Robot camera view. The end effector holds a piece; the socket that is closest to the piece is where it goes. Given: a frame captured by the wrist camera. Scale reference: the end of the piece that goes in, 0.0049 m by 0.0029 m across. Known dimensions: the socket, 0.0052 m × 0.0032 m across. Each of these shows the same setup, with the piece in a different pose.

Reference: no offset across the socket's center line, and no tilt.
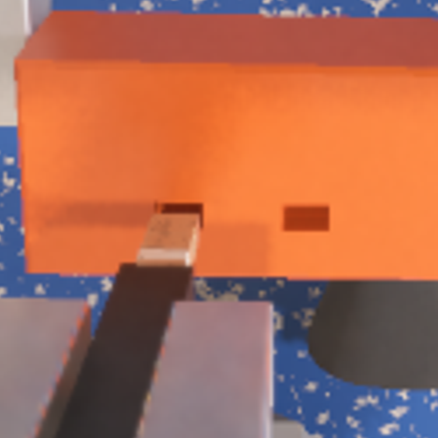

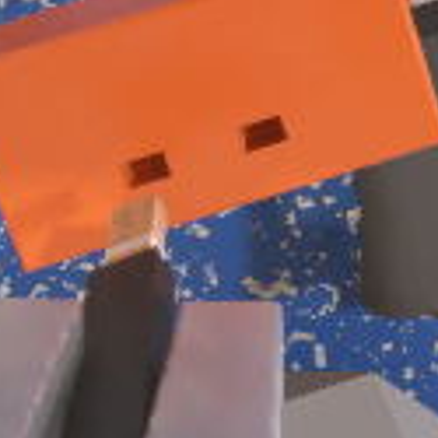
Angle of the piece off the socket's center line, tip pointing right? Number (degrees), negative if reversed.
-5

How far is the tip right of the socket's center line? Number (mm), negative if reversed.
0.6

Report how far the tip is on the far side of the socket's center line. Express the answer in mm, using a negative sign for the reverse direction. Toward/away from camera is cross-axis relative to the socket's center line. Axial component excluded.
1.0

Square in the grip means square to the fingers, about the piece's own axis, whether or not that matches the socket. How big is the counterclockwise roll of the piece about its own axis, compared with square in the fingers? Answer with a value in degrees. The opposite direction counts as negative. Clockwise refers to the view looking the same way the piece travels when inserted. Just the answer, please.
22
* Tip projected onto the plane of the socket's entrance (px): (148, 179)
